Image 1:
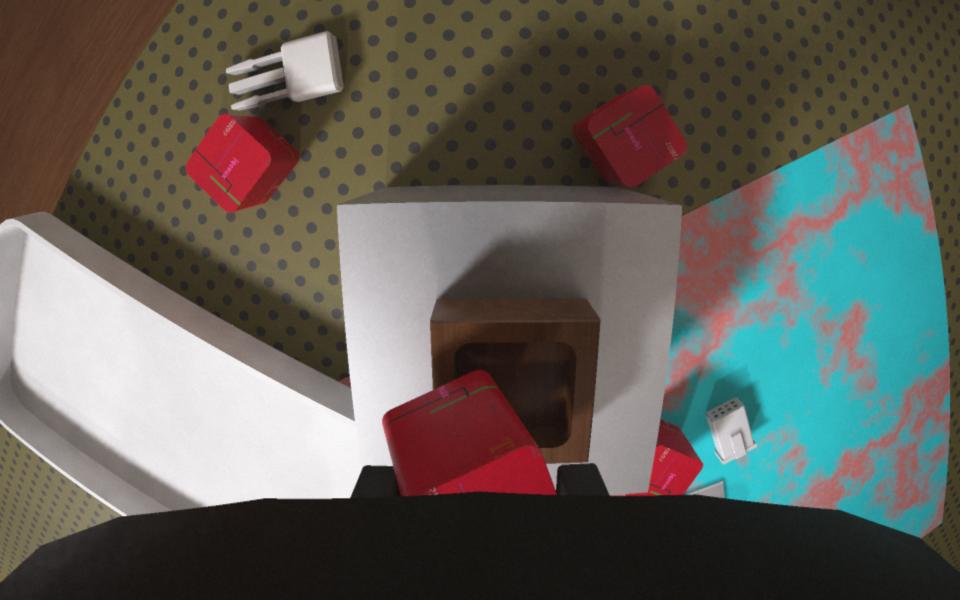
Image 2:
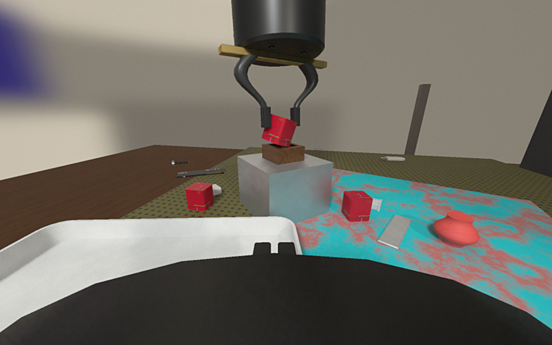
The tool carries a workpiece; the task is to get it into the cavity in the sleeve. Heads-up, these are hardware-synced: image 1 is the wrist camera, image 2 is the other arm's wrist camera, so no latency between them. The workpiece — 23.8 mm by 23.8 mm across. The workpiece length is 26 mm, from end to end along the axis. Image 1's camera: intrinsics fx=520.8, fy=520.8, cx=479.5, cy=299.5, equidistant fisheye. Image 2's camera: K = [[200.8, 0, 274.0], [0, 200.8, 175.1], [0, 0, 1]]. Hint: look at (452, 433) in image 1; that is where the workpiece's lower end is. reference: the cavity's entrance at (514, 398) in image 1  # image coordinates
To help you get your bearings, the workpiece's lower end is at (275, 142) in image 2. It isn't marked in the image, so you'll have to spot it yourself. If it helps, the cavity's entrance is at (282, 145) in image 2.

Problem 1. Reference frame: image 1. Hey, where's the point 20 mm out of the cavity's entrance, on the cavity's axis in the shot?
(520, 448)
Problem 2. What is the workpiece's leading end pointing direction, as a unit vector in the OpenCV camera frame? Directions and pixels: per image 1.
[-0.30, -0.35, 0.89]
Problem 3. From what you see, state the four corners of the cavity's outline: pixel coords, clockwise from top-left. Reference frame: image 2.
(267, 144), (286, 142), (298, 145), (279, 148)
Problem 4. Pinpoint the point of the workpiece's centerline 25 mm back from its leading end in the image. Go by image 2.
(283, 118)
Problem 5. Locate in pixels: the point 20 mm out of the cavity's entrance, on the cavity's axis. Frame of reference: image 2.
(283, 126)
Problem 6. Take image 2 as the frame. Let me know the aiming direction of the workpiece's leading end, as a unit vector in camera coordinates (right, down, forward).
[-0.31, 0.92, 0.24]
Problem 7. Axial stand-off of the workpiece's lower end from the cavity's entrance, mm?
5 mm
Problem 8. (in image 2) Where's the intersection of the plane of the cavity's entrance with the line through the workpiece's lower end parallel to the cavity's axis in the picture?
(275, 147)
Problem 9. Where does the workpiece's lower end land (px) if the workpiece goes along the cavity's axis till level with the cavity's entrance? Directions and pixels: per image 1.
(453, 421)
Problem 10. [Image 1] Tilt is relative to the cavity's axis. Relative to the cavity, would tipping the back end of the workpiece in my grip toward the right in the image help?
No
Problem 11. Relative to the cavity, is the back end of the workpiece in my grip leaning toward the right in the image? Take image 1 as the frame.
Yes
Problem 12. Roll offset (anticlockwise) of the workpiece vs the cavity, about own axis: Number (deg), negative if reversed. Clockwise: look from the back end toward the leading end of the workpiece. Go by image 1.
+20
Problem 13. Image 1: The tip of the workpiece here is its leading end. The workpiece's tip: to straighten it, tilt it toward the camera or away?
Away, by 5°.
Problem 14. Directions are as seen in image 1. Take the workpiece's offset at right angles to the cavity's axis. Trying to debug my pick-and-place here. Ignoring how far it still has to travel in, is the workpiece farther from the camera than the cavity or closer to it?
Farther
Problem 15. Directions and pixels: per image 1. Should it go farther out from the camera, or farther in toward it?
Farther in toward the camera, 6 mm.
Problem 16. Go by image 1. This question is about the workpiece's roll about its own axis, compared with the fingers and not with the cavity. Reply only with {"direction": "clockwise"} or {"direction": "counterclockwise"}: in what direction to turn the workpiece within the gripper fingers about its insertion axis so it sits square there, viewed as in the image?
{"direction": "clockwise"}
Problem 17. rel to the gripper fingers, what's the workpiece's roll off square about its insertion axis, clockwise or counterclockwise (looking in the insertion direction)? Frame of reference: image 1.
counterclockwise
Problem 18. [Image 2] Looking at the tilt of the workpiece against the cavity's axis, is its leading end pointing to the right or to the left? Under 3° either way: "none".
left
